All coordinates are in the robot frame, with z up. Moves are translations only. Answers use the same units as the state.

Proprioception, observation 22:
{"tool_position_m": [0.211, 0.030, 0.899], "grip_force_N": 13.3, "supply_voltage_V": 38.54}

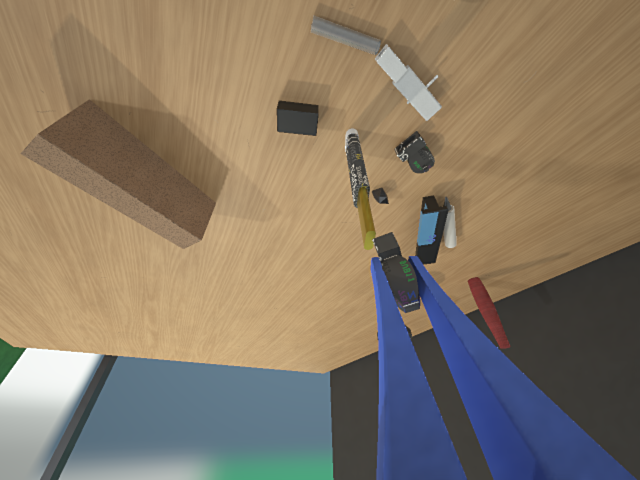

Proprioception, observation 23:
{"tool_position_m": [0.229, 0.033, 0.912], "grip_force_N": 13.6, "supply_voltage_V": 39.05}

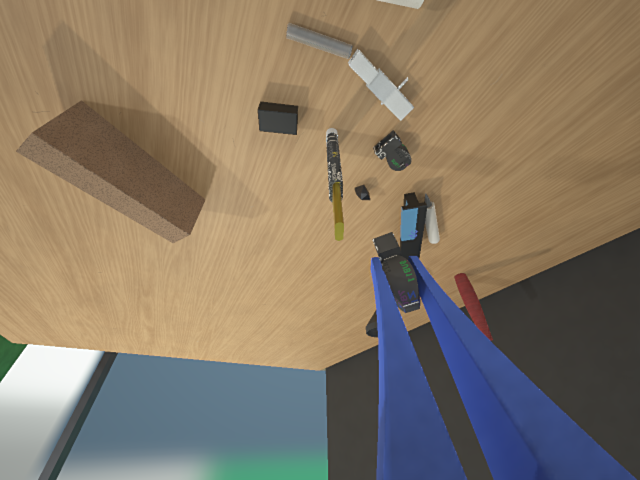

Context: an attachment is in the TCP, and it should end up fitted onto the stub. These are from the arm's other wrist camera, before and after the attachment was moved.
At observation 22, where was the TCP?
[0.211, 0.030, 0.899]

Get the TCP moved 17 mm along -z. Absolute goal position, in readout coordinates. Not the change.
[0.229, 0.033, 0.895]
